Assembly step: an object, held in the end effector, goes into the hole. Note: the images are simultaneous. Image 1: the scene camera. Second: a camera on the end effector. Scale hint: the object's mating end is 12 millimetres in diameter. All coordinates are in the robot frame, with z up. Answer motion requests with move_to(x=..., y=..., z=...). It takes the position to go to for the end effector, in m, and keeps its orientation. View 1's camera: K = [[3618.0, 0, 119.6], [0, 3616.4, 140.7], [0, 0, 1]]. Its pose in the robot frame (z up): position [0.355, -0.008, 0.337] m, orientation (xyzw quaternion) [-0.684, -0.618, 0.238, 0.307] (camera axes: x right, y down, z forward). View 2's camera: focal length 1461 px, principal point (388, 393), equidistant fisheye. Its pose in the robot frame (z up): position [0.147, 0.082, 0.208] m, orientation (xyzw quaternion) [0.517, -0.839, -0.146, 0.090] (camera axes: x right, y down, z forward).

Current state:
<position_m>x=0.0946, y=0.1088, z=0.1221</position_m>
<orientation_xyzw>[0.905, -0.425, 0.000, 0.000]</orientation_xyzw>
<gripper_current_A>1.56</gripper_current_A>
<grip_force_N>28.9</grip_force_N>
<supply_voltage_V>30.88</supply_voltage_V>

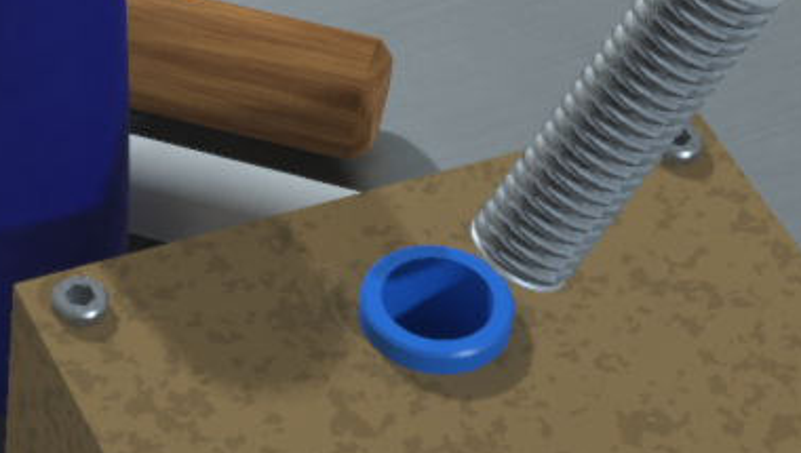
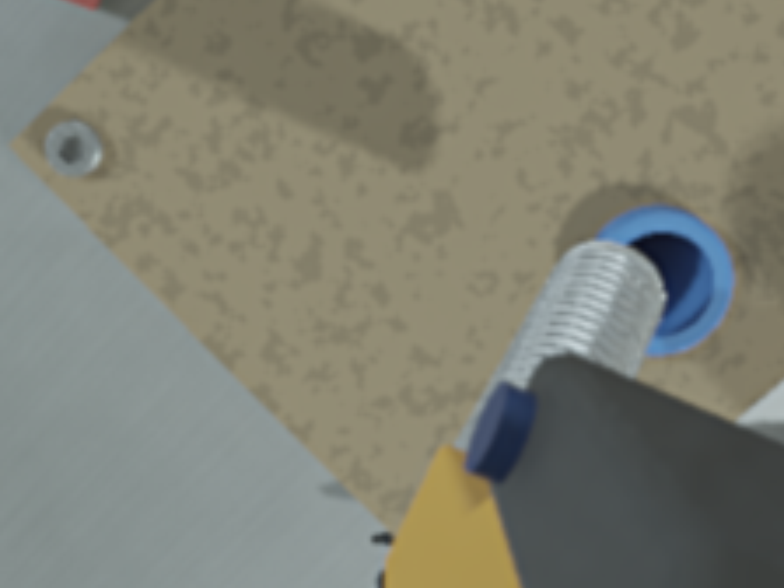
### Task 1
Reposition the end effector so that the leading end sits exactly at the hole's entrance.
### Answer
move_to(x=0.0886, y=0.1030, z=0.1095)

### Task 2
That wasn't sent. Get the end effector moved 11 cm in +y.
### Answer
move_to(x=0.0946, y=0.2188, z=0.1221)

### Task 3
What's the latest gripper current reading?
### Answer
1.56 A
